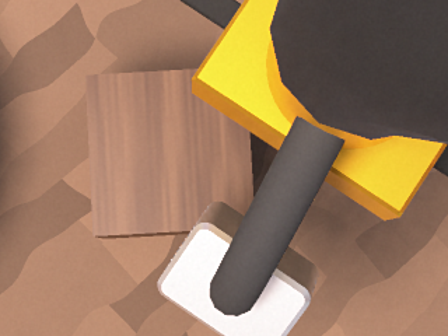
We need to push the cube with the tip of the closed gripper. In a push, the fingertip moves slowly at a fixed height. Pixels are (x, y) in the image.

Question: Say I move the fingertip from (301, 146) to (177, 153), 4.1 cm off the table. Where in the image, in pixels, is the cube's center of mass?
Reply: (171, 156)

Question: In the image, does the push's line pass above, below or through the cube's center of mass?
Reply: Through it

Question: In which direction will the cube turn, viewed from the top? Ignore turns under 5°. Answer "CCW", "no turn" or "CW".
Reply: no turn
